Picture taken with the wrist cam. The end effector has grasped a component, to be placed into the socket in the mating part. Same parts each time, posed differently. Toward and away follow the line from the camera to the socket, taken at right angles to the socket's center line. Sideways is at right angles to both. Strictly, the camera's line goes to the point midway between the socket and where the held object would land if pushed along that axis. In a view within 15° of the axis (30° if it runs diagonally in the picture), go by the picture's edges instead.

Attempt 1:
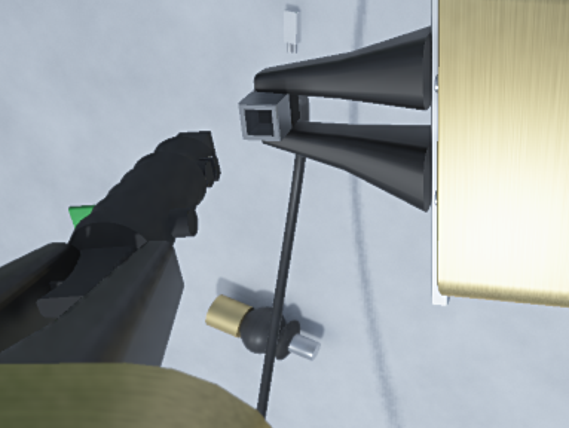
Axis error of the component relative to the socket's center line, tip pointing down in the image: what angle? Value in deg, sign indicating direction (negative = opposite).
0
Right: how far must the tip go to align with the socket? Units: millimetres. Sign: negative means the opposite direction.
5
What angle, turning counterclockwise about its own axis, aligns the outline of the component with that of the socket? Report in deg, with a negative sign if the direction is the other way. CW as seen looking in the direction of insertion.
-4
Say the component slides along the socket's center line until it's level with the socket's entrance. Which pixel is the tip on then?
(241,107)
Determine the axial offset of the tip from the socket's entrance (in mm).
31

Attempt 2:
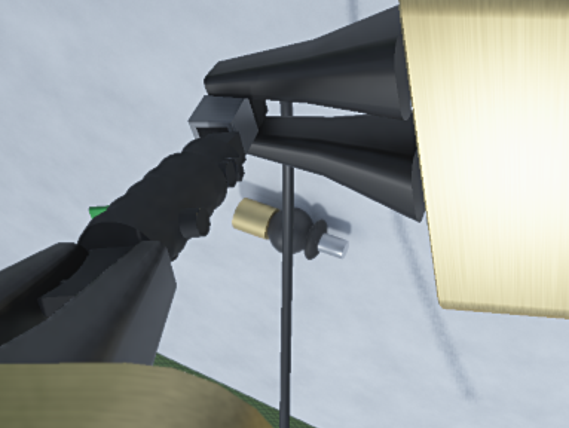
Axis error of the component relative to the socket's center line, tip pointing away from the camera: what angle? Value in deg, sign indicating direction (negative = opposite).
13
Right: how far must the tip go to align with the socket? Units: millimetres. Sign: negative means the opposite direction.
-3
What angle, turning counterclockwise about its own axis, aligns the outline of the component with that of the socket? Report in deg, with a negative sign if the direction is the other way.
-3
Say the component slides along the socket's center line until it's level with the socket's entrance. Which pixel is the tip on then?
(229,143)
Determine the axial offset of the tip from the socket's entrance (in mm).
1

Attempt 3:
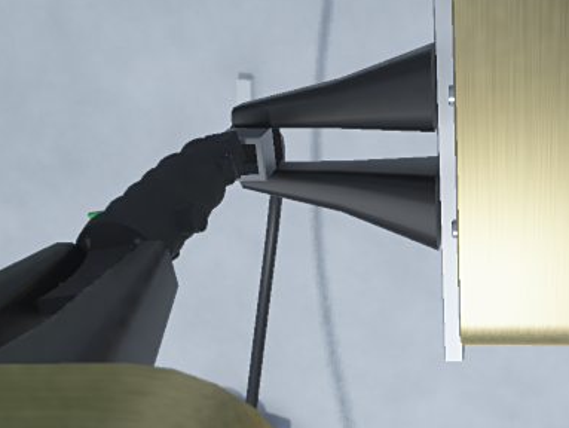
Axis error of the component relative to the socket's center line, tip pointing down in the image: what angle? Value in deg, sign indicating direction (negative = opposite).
-7
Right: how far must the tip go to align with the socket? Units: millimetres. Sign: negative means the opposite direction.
3
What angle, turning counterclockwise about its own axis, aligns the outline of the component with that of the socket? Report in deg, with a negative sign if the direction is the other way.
-10
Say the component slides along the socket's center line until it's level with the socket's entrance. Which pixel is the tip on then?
(228,145)
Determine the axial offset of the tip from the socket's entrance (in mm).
1

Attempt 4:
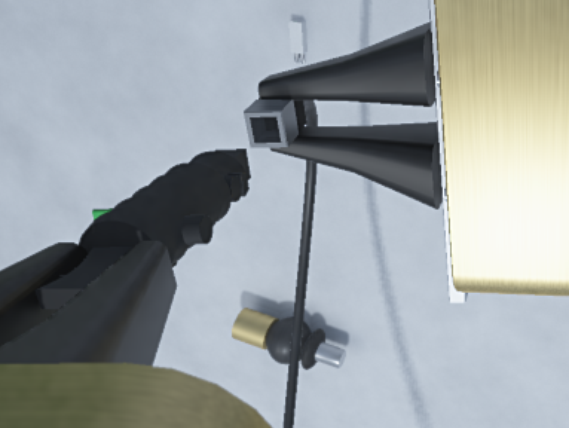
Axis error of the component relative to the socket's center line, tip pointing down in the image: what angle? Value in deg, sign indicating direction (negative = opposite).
5
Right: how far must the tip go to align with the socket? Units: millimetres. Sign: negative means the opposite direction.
-2
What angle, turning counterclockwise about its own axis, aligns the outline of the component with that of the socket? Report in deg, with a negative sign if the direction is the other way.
0
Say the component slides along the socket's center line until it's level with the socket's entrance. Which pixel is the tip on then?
(270,124)
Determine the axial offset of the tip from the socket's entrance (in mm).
30

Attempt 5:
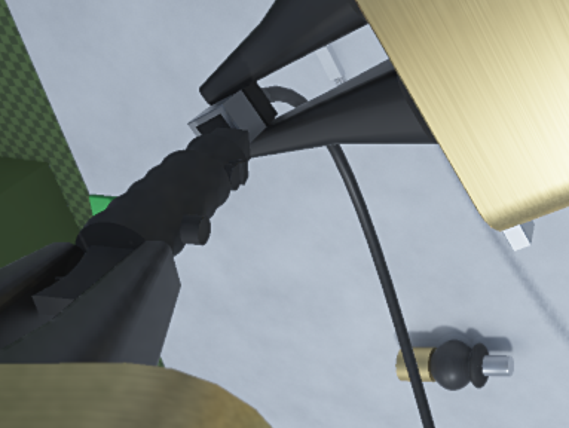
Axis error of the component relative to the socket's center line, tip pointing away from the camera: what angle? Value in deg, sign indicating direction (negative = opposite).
0
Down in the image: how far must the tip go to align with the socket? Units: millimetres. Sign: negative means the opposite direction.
-4
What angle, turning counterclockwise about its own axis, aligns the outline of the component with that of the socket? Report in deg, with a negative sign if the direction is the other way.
32
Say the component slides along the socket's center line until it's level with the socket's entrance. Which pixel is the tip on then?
(236,141)
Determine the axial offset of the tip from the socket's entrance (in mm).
1

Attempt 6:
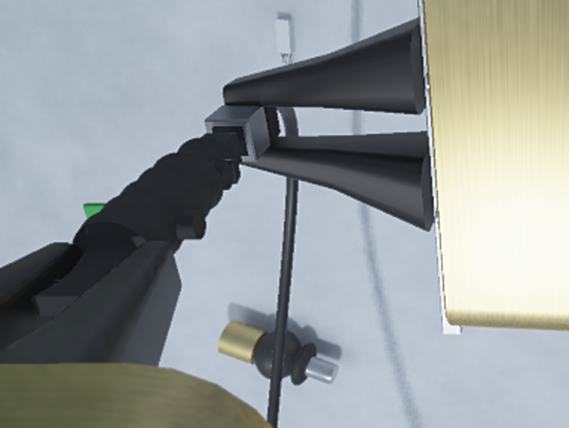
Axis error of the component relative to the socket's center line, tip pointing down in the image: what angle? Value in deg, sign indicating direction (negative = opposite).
0
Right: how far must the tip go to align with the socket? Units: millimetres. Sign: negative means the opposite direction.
0
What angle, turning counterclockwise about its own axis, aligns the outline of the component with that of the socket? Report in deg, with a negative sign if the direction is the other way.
0
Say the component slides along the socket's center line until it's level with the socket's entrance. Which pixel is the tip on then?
(230,141)
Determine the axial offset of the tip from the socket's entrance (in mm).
4

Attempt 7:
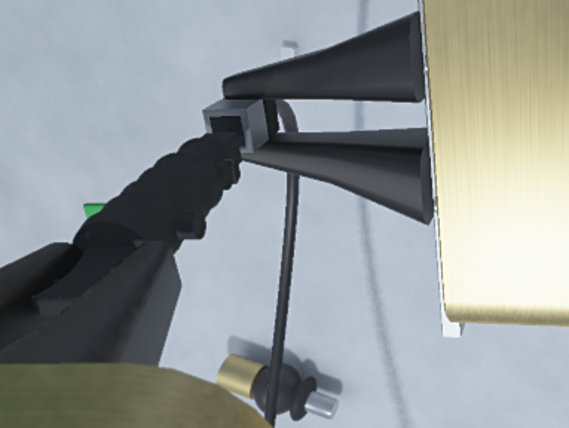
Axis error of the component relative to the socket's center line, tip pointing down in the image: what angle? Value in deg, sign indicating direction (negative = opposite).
-4
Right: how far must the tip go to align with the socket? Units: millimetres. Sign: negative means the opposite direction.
0
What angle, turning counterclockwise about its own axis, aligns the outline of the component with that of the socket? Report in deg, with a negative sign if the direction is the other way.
0
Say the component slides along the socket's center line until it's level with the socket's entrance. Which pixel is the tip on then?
(229,143)
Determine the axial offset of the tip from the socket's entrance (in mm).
3

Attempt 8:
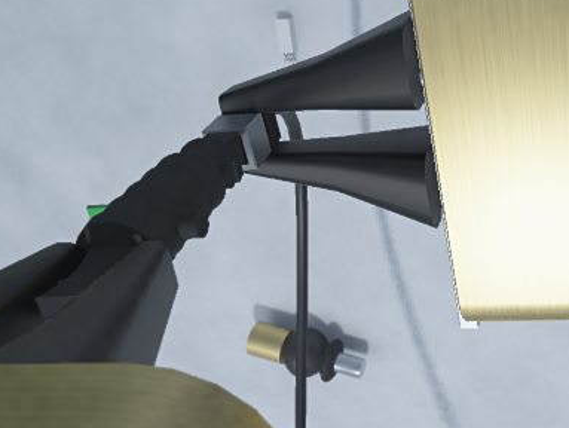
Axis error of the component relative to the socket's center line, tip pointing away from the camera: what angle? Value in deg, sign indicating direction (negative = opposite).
1
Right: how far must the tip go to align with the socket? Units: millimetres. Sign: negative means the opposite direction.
1
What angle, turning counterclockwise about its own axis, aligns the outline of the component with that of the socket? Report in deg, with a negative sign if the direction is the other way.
2
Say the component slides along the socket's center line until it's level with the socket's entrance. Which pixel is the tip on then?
(227,146)
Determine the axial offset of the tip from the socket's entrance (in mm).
0
